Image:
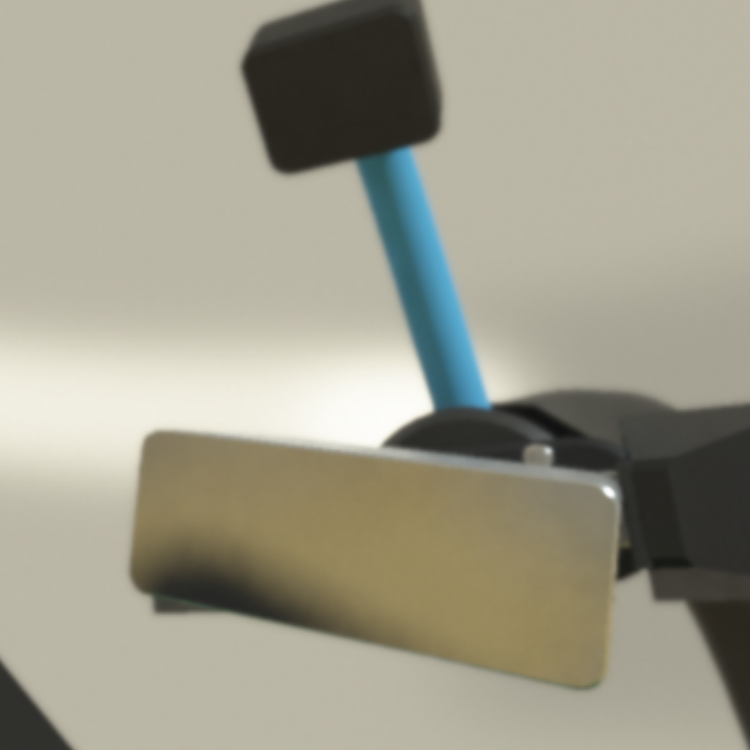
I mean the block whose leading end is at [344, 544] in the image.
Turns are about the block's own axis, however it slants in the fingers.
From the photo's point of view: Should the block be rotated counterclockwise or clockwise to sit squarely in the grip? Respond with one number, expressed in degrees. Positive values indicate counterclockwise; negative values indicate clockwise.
13
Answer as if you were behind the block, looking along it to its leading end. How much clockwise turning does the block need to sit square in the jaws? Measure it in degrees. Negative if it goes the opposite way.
13
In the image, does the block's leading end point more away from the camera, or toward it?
toward
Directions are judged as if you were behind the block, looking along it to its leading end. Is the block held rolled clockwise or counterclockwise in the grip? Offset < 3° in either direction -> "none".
counterclockwise
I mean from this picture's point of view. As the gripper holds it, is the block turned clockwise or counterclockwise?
clockwise
